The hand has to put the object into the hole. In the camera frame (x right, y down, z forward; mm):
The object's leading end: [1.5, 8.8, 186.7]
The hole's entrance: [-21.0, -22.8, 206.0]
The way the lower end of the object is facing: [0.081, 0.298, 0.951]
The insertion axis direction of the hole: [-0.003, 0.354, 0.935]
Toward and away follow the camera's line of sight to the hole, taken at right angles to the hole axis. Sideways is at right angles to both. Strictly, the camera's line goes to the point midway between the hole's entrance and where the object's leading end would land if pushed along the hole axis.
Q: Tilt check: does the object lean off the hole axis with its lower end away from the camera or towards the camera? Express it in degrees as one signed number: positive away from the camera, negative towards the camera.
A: +3

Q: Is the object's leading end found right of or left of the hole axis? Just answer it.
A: Right

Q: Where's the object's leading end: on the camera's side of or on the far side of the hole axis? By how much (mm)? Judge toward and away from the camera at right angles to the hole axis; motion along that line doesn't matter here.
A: 38.8 mm to the camera's side

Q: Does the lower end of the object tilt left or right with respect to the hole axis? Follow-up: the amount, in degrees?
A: 5 degrees right
